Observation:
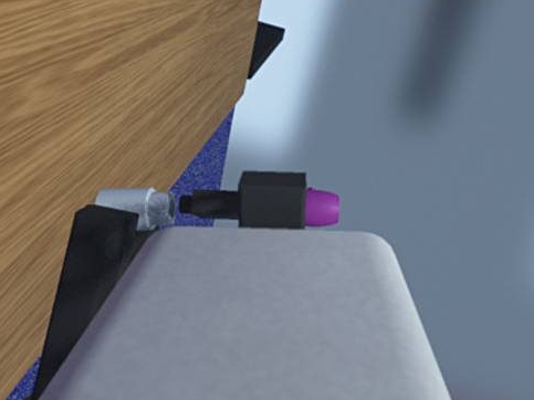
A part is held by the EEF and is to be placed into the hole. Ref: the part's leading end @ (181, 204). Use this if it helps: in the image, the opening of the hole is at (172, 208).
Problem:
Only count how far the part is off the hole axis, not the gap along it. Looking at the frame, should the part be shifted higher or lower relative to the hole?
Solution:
Lower
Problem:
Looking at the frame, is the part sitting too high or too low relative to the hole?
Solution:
Too high
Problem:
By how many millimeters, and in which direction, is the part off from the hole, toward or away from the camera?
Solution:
3 mm toward the camera
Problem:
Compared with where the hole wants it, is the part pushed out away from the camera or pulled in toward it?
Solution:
Pulled in
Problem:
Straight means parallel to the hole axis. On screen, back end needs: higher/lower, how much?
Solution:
Higher, 3°
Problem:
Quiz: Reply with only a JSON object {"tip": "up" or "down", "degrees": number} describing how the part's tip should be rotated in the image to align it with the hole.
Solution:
{"tip": "down", "degrees": 3}
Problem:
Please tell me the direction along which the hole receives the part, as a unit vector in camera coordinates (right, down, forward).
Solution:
[-1.00, 0.02, -0.02]
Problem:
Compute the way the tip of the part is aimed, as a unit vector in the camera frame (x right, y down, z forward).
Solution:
[-1.00, -0.03, 0.00]
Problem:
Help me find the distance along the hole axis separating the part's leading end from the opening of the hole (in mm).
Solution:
4 mm
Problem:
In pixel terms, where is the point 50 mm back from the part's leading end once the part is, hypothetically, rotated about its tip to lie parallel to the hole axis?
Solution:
(328, 200)
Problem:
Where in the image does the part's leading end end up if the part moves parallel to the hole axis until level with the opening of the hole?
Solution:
(169, 204)
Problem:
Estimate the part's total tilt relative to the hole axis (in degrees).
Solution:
3 degrees
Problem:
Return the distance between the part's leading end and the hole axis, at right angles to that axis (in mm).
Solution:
3 mm
